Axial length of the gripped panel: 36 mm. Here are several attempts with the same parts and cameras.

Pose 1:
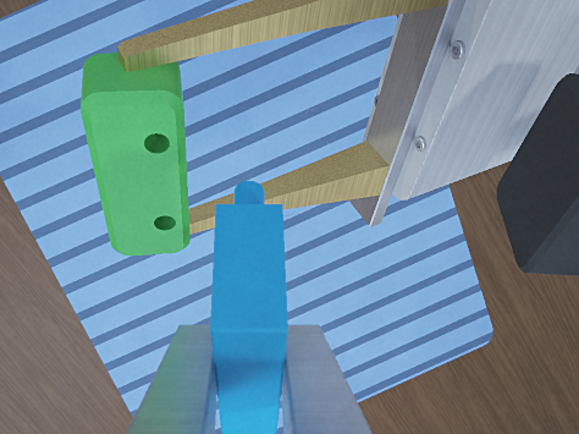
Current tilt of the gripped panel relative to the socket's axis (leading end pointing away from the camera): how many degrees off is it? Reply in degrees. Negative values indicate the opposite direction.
1
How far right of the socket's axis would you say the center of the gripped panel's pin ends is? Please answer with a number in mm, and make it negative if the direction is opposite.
19.1
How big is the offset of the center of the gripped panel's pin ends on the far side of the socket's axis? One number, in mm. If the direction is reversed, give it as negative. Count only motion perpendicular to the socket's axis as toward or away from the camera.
-11.0
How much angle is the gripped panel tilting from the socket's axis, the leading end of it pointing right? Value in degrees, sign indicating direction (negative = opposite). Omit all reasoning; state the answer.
7
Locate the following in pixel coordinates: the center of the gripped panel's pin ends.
(249,236)
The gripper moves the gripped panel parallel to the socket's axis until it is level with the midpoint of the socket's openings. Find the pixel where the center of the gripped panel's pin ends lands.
(235,147)
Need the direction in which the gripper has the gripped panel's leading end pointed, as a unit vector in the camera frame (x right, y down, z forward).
[0.00, -0.83, 0.57]

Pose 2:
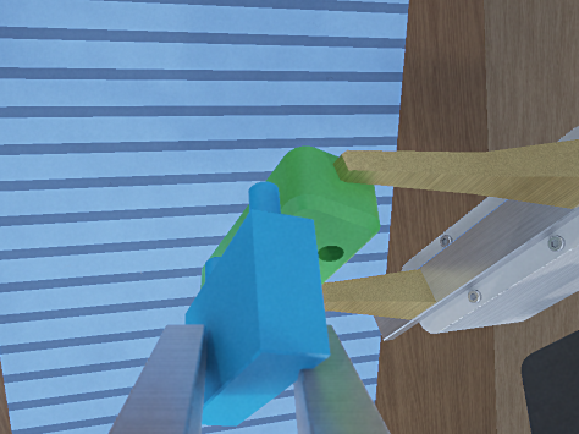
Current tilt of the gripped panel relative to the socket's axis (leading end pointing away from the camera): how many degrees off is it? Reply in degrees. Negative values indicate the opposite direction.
-6
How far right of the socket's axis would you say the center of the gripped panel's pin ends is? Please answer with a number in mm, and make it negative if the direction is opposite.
-13.5
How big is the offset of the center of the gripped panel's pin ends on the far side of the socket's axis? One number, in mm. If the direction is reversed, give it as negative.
-23.5
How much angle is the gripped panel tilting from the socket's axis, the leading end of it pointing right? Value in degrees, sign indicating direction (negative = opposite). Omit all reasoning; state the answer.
-3
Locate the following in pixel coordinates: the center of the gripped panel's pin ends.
(238,228)
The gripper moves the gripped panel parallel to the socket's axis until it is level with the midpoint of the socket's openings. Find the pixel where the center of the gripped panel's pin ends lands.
(238,223)
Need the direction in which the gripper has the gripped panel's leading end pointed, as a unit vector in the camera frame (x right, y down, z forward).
[-0.05, -0.89, 0.45]

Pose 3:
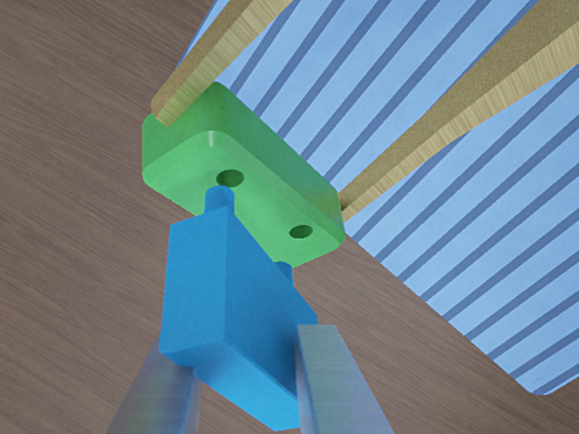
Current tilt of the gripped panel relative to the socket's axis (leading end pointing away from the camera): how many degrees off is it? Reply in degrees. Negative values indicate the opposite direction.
4
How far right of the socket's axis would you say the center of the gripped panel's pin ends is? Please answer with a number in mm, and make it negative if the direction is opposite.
-4.2
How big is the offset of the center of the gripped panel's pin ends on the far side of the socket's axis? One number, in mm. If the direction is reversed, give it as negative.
-6.7
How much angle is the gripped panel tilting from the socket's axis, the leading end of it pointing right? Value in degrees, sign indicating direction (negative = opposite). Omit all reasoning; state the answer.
5
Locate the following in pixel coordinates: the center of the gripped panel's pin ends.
(252,233)
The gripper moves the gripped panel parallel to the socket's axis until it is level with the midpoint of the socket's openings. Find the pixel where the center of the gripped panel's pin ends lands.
(248,191)
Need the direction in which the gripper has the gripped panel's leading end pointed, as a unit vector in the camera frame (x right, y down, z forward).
[0.00, -0.85, 0.53]

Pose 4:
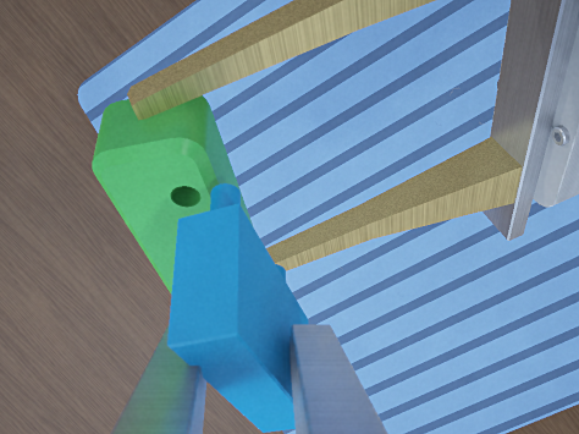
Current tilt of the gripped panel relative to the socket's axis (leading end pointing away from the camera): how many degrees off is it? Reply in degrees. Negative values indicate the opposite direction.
-1
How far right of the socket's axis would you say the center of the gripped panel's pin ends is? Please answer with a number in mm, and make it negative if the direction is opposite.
9.7
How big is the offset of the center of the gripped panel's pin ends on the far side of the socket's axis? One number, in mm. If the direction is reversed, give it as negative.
-3.7
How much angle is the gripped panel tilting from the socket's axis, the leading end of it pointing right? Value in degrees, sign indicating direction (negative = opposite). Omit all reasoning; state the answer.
0
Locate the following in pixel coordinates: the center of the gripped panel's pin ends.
(251,234)
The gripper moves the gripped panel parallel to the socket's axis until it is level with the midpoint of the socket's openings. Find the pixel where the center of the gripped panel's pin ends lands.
(251,230)
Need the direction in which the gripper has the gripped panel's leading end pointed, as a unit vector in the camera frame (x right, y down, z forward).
[0.00, -0.84, 0.54]

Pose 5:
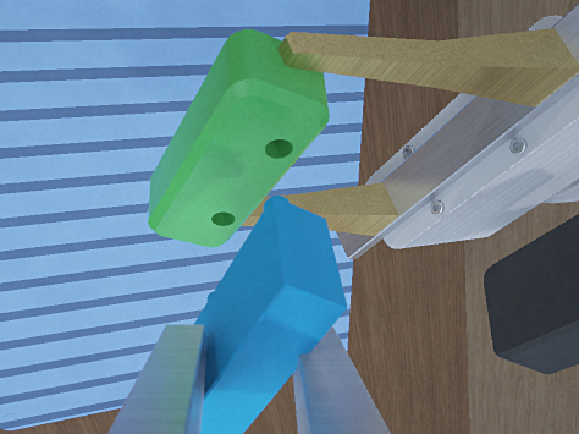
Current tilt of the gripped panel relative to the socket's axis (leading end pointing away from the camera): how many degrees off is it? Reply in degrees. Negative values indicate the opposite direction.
21
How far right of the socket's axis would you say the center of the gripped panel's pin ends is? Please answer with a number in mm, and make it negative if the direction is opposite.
-1.2
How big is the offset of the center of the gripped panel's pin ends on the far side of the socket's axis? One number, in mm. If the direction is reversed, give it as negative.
2.3
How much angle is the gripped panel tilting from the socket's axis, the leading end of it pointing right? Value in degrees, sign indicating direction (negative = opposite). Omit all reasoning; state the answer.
-1
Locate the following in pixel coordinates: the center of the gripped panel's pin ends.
(246,254)
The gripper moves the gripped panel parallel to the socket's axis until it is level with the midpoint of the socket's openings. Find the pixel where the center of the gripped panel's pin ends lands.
(243,193)
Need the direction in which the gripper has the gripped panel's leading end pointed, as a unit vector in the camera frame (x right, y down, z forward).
[-0.04, -0.66, 0.75]

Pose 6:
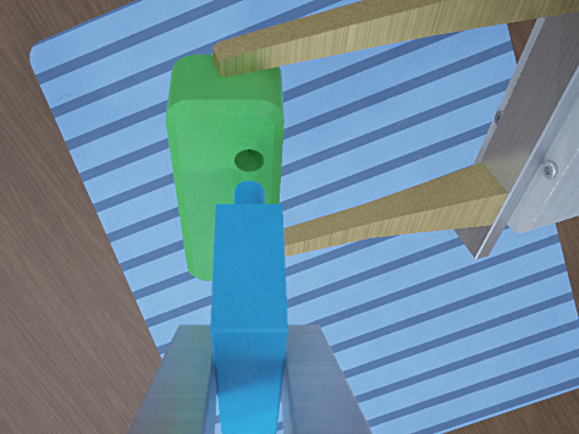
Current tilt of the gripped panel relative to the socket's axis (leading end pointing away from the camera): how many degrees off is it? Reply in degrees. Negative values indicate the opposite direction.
0
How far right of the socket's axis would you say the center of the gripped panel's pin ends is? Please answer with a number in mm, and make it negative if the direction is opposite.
0.0
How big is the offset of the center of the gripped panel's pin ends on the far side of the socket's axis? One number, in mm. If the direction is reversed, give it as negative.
0.0
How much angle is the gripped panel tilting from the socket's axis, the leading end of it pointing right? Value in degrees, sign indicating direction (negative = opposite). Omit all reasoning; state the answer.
0
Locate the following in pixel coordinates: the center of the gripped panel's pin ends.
(249,236)
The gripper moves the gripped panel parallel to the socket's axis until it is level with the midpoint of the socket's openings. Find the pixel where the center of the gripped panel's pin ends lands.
(249,208)
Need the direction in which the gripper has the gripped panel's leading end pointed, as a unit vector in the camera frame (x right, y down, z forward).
[0.00, -0.83, 0.57]

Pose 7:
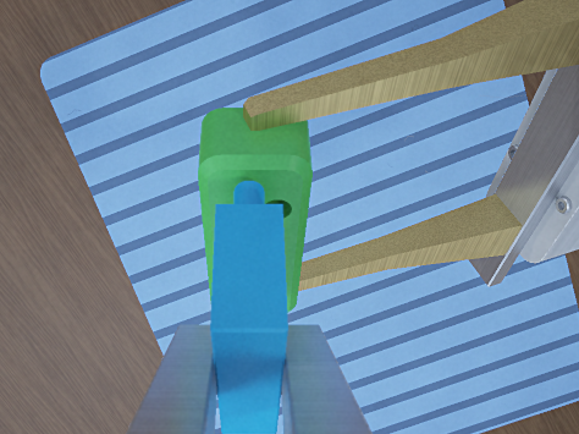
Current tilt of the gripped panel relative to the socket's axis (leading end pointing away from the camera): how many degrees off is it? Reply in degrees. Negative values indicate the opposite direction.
0
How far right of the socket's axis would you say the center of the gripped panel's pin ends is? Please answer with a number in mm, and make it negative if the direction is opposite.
-5.6
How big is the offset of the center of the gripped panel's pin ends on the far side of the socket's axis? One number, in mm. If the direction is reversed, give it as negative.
-8.4
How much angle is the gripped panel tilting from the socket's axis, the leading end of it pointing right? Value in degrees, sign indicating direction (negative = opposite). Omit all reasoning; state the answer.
0
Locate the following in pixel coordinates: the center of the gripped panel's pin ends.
(249,236)
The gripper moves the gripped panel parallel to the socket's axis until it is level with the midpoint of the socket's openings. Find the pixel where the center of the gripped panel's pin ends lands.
(249,228)
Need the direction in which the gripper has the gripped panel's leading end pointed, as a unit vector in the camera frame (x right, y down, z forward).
[0.00, -0.83, 0.57]
